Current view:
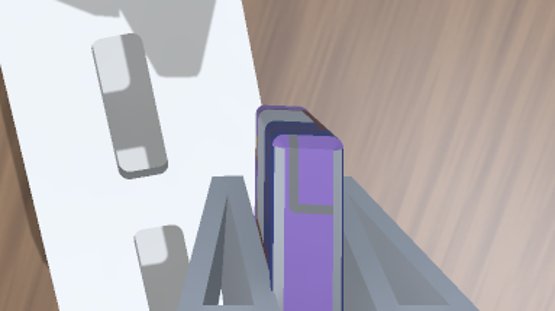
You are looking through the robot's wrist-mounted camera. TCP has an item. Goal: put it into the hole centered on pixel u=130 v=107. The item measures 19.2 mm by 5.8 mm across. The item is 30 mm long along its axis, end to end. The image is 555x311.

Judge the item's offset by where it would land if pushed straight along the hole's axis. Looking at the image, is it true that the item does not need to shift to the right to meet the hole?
Yes

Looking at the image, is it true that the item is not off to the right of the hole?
No

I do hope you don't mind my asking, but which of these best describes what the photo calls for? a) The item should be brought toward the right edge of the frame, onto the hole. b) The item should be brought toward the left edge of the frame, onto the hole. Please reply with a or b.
b

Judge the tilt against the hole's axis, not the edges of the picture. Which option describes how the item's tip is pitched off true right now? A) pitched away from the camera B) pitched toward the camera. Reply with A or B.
A

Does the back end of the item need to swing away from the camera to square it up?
Yes

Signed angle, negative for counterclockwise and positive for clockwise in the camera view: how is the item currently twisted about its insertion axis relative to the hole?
12.3°

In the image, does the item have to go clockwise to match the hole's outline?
No.

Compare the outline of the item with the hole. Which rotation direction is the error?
Clockwise

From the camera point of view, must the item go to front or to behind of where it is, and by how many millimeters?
To front, 4 mm

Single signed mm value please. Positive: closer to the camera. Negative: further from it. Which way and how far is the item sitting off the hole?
-4
